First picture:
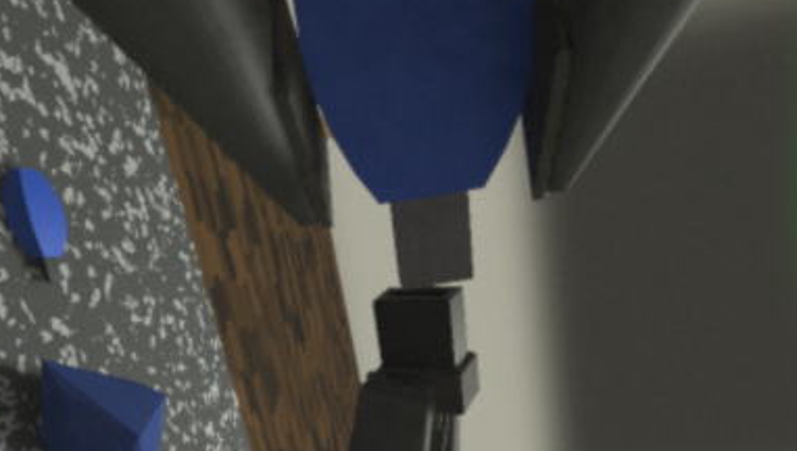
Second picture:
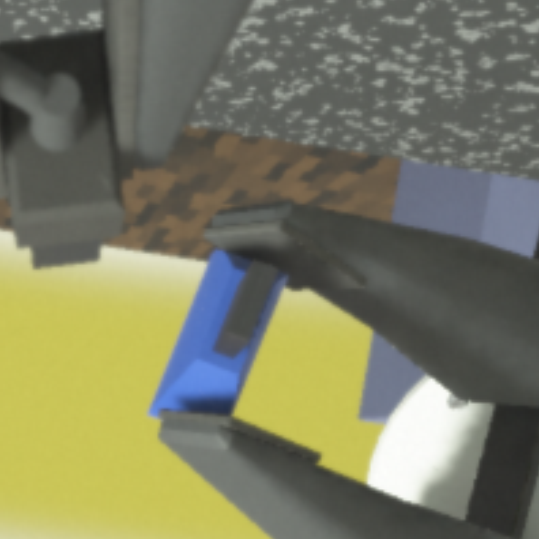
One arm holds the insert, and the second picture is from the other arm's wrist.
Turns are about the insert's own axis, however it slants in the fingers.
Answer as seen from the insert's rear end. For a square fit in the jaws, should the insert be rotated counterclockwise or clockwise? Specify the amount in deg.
Clockwise, 7.5°
